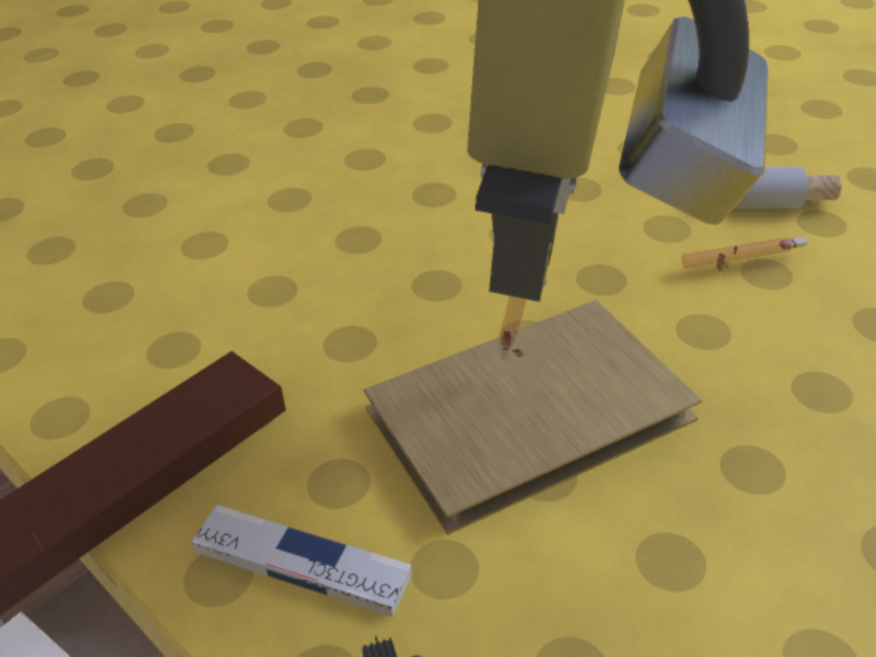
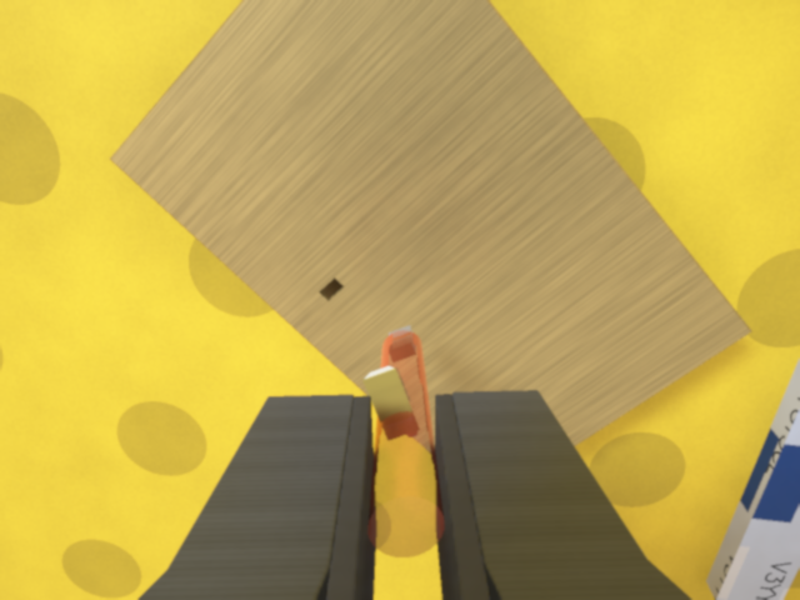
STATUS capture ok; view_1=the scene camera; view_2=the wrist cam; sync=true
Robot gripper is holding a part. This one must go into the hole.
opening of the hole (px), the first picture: [518, 353]
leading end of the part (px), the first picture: [501, 357]
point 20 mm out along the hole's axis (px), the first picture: [519, 317]
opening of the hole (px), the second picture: [331, 289]
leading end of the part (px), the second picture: [401, 331]
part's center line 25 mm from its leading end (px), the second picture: [402, 376]
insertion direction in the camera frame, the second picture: [0.06, -0.40, 0.91]
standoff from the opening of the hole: 11 mm
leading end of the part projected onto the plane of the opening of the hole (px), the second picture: [404, 307]
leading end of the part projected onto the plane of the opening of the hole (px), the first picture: [501, 376]
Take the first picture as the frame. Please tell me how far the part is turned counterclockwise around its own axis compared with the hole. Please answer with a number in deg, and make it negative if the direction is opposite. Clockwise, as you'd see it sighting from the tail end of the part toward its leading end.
-22
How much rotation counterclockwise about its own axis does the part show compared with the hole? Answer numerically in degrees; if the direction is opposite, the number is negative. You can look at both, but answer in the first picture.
-22
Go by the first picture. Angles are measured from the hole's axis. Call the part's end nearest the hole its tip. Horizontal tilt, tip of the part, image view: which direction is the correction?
Right
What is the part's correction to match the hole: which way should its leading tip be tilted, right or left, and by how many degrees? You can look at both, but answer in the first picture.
Right, 9 degrees
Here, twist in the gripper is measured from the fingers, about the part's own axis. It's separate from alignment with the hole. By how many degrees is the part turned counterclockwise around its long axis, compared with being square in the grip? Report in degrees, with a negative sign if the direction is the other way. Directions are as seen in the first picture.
19
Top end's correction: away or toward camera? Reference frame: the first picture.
away
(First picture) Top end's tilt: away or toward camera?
toward
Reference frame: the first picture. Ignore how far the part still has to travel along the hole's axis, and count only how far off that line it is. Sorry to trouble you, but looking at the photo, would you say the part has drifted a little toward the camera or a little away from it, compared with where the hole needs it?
toward
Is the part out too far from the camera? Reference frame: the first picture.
No
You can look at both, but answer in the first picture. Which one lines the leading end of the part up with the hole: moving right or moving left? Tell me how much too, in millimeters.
7 mm right
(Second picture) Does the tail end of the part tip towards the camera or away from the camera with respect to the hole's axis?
towards
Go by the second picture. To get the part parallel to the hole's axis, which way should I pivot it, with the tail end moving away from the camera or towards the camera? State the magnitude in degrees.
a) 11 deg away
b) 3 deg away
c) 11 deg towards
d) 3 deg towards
a
